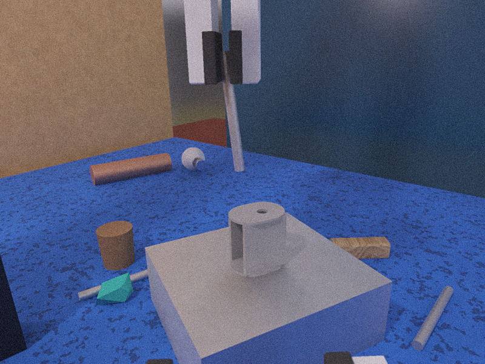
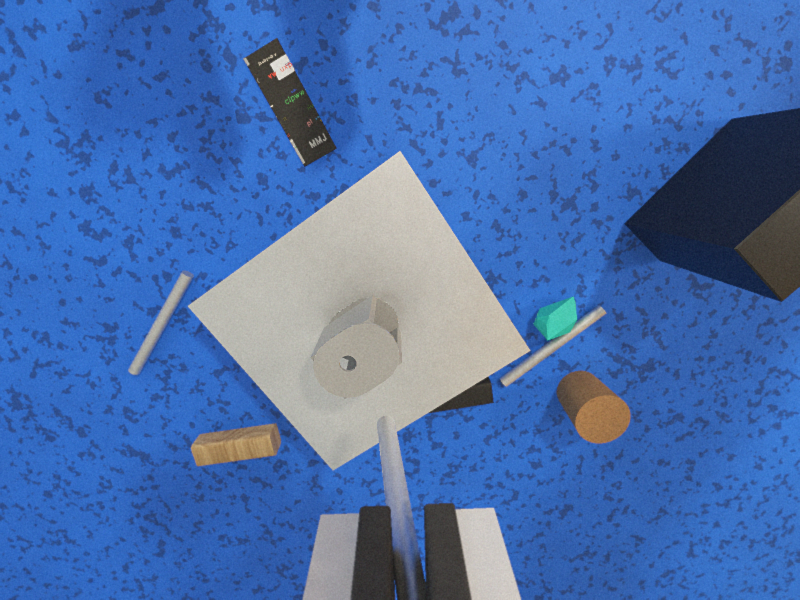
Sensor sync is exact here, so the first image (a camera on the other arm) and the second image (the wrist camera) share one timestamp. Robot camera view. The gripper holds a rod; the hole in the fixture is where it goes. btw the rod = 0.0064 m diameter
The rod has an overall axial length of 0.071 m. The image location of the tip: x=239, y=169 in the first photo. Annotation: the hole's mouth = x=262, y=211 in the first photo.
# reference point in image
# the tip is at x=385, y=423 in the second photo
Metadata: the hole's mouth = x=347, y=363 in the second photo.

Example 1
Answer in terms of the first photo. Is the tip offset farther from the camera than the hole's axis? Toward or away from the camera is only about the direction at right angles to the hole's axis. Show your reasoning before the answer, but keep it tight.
The first photo: tip at x=239, y=169, hole at x=262, y=211
The second photo: tip at x=385, y=423, hole at x=347, y=363
Let g be the gap along the axis, d the offset away from the first photo's camera, and s the offset to the right in the first photo
s ≈ -13.6 mm
In the first photo it looks 26.0 mm out along the axis: 0.91 g + 0.42 d + 0.01 s = 26.0
In the second photo it looks 17.4 mm out along the axis: 0.44 g + 0.84 d + 0.32 s = 17.4
Solving: g = 22.1 mm, d = 14.3 mm
Answer: Yes

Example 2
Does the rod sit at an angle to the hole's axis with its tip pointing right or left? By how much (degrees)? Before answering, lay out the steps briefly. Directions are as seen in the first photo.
Tip at x=239, y=169
50 mm back along its center line: x=228, y=88
If it were straight, that would be at x=237, y=88
The difference has a component of 9.0 px left
At about 1.71 px/mm, that's 9.0 / 1.71 = 5.3 mm
Its tail end leans asin(5.3 / 50) = 6° that way, so its tip points right
Answer: Right, 6 deg

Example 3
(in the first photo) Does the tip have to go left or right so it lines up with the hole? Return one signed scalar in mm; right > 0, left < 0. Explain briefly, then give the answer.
Tip at x=239, y=169, hole at x=262, y=211
Gap along the axis ≈ 22.2 mm
Pushed straight in, it lands at x=240, y=202
Its miss has a component of 21.6 px left
Scale that way ≈ 1.58 px/mm
Offset = 21.6 / 1.58 = 13.7 mm
Answer: +13.7
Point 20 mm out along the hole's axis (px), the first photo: x=262, y=180
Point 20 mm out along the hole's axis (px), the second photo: x=341, y=388
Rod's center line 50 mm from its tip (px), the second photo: x=403, y=539
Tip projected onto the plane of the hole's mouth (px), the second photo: x=386, y=392

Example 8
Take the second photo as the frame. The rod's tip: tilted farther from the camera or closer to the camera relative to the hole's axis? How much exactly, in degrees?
Farther, 2 deg

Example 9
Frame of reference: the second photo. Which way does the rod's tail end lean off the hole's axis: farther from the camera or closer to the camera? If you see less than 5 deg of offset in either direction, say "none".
none

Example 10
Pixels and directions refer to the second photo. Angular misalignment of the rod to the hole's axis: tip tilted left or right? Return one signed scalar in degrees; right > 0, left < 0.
-6
